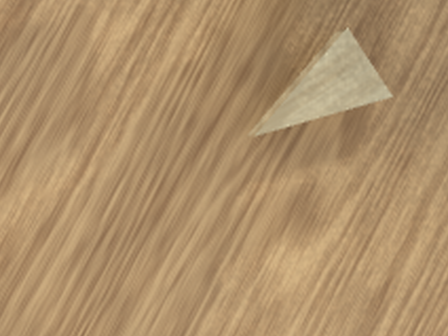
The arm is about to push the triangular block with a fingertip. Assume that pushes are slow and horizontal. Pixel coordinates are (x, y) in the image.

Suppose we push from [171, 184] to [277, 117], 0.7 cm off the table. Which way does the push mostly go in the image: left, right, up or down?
right

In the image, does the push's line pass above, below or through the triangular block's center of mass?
Through it

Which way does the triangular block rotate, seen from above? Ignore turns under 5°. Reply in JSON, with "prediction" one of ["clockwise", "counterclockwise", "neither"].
{"prediction": "neither"}
